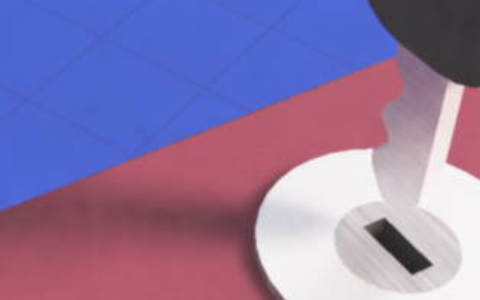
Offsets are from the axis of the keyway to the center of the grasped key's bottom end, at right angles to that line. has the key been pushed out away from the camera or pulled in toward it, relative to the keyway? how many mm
pushed out away from the camera, 2.1 mm
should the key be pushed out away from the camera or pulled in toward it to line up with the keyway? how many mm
pulled in toward the camera, 2.1 mm
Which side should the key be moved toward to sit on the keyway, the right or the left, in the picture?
right
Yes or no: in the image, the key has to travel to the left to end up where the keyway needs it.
No
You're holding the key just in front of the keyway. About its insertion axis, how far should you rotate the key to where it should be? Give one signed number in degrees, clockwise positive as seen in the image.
+3°
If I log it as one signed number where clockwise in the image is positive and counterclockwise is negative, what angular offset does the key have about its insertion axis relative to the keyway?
-3°
